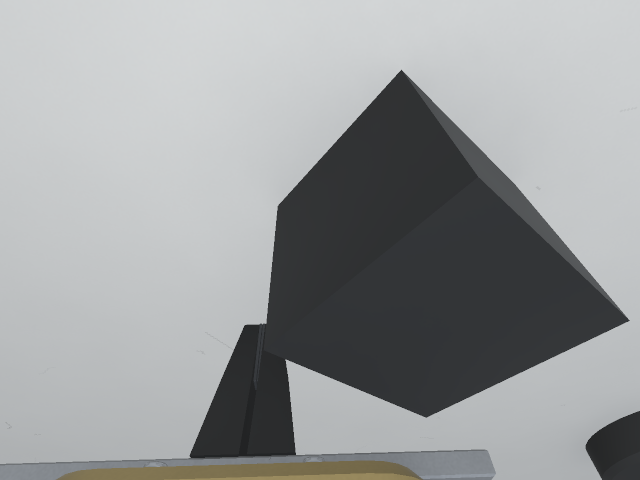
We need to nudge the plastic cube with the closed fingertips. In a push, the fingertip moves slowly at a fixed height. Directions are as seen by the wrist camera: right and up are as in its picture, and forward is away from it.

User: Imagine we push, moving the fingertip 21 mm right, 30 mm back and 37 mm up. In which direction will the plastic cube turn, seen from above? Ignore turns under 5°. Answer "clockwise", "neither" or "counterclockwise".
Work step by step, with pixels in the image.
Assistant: The push goes from (263, 328) to (320, 219).
In the image, it goes mostly up.
The center of mass is at (414, 250). Projected to the push's height, it's at (400, 210).
The push's line passes left of the center of mass.
Pushing up, left of the center of mass, turns it clockwise.
Answer: clockwise
